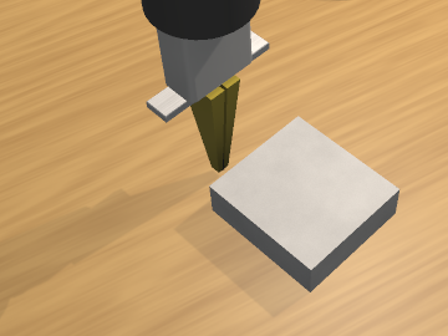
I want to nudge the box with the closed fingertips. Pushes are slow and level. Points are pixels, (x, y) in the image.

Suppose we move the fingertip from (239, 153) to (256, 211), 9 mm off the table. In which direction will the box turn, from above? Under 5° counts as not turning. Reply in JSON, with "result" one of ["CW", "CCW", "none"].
{"result": "CCW"}
